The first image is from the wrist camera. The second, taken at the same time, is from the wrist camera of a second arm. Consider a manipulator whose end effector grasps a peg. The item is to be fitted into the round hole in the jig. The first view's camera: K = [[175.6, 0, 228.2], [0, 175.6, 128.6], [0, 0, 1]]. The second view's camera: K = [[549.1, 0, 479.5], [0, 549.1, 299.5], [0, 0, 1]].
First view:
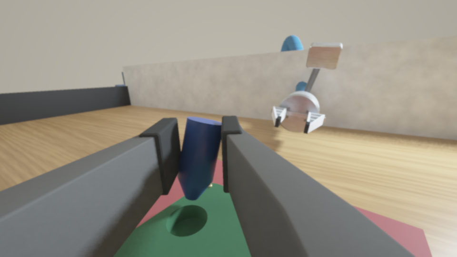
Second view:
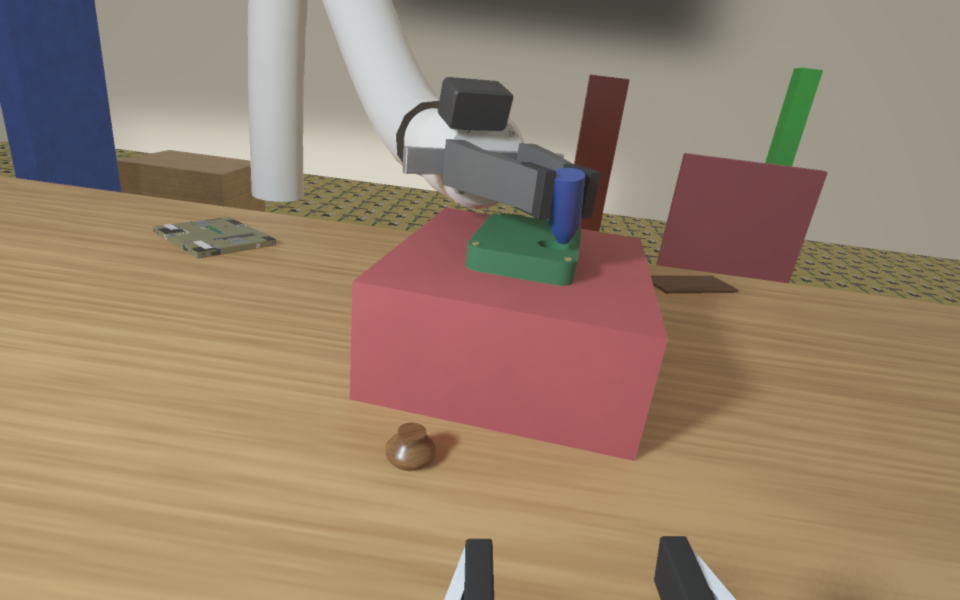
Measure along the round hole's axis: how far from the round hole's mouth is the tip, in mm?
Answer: 5.5 mm

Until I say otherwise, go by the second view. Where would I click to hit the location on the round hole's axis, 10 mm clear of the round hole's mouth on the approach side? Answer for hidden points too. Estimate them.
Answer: (556, 228)

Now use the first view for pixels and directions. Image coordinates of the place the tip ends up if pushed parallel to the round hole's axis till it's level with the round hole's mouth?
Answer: (192, 205)

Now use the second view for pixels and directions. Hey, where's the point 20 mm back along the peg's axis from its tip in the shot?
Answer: (565, 209)

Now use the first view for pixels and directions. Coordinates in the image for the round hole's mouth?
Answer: (187, 219)

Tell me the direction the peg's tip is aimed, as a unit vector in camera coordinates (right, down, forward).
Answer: [-0.20, 0.97, 0.14]

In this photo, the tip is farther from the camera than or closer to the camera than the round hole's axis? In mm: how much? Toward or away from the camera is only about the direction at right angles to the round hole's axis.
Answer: 8.9 mm farther

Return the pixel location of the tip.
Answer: (191, 196)

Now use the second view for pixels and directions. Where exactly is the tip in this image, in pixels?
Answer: (563, 241)

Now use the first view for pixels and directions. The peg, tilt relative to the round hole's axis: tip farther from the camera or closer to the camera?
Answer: Closer

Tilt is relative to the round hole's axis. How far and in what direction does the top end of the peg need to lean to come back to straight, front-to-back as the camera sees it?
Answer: 5° toward the camera

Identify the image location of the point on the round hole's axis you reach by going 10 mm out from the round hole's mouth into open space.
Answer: (185, 201)

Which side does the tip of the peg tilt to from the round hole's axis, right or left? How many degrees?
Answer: 15° left

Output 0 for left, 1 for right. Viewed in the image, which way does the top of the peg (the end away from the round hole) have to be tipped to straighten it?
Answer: 0

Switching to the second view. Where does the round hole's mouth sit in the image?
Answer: (553, 245)

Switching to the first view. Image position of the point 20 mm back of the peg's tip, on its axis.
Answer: (198, 160)

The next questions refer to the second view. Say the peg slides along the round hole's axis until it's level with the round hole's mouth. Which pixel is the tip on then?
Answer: (561, 250)

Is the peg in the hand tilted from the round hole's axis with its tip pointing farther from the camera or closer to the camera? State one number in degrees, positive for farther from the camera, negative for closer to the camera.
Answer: 15

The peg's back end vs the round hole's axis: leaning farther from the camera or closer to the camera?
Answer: Closer
